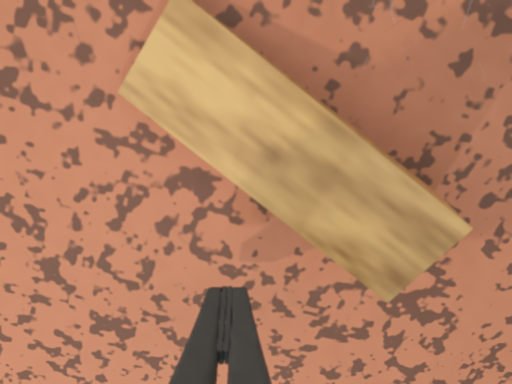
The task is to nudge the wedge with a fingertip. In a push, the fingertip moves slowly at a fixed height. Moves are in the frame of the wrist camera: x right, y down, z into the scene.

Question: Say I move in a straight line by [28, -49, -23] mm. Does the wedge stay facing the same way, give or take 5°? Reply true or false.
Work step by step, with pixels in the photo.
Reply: The push goes from [228, 292] to [316, 149].
In the photo, it goes mostly up.
The center of mass is at [323, 177]. Projected to the push's height, it's at [325, 182].
The push's line passes left of the center of mass.
Pushing up, left of the center of mass, turns it clockwise.
Answer: false

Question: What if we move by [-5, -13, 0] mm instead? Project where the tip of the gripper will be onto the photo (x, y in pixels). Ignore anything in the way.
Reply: [212, 256]
